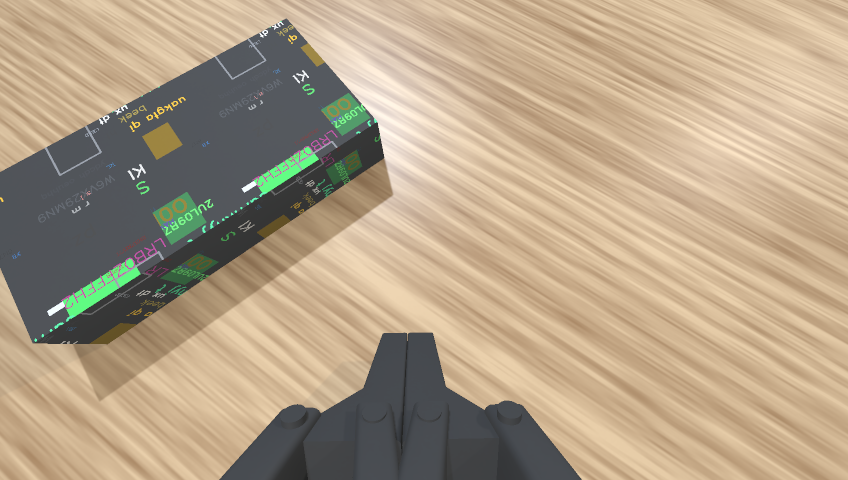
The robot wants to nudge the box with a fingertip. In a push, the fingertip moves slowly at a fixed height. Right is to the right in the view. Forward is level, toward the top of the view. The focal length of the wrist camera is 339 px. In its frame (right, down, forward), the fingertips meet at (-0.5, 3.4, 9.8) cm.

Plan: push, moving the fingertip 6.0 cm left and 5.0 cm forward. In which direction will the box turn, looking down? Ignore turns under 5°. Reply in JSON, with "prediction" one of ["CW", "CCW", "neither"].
{"prediction": "neither"}
